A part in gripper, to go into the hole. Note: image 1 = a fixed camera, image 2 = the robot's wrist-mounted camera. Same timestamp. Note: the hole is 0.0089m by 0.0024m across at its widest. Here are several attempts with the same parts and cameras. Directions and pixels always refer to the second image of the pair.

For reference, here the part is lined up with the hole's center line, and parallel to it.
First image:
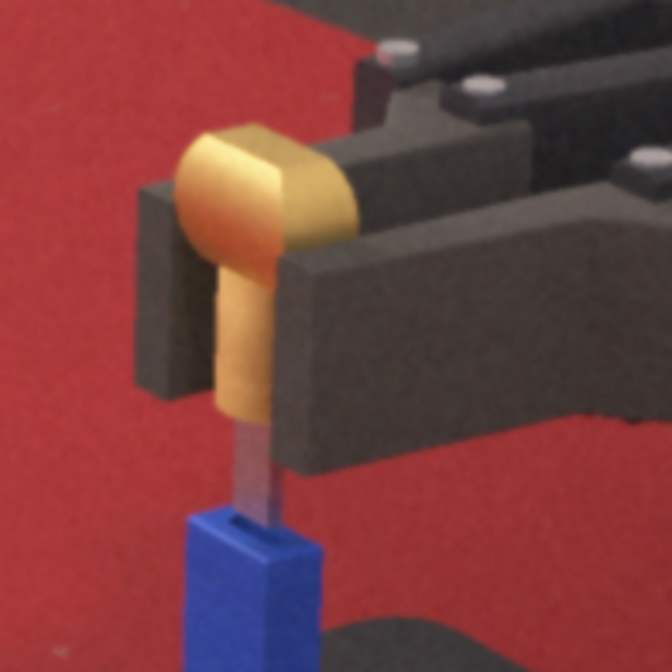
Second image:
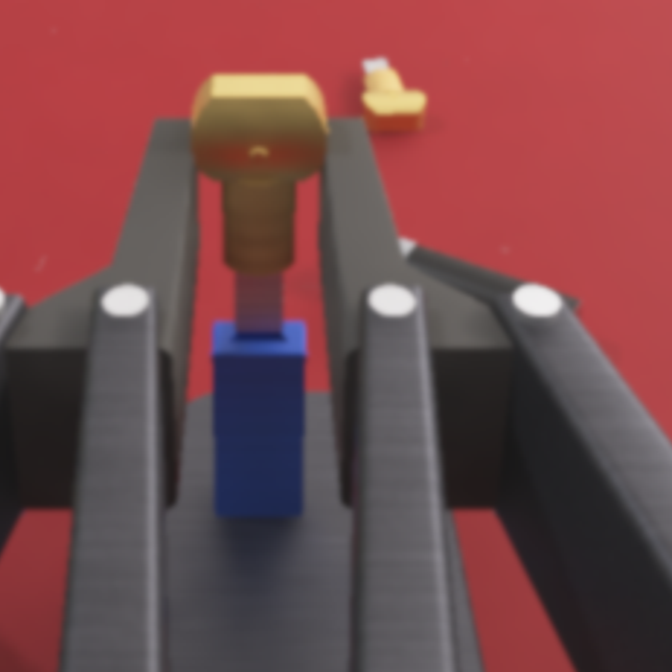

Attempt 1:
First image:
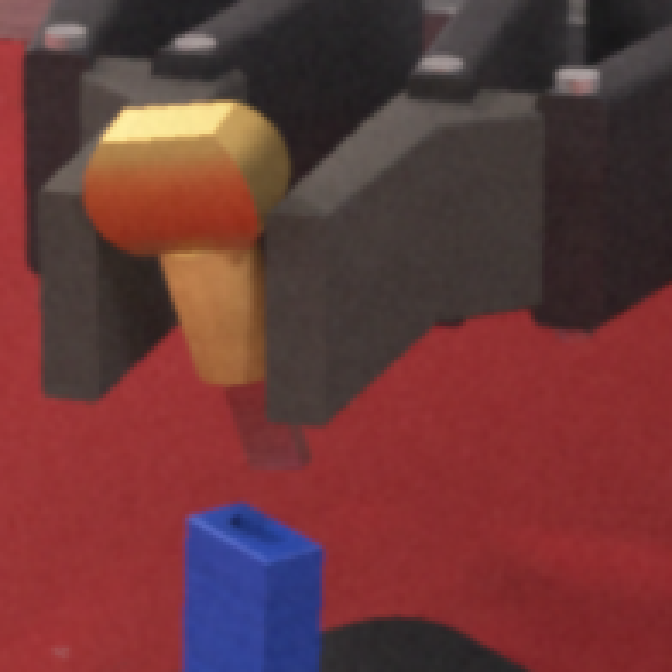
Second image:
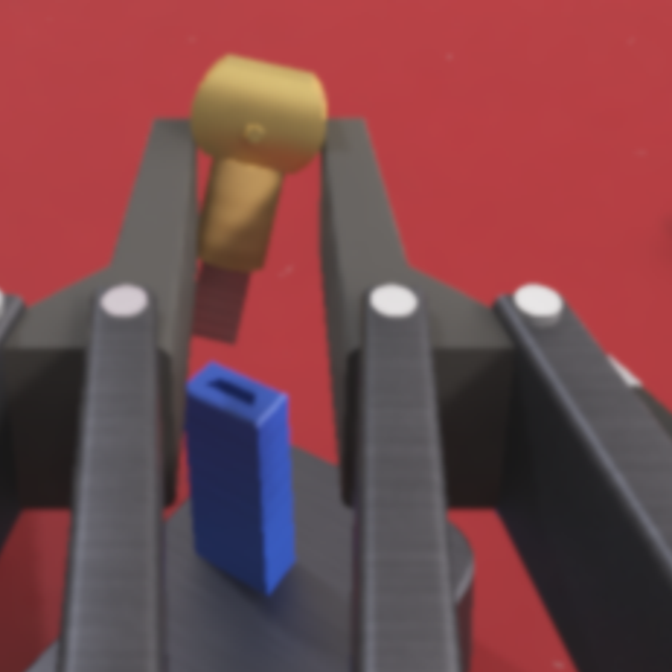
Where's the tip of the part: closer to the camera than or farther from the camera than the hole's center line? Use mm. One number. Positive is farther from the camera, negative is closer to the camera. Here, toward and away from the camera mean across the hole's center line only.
1.7
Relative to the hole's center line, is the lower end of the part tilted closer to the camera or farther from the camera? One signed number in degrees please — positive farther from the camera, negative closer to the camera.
-10.8
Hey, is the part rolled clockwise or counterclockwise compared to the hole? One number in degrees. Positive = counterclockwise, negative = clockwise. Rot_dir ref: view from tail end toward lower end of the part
30.2
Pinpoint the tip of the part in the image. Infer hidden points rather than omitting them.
(211, 338)
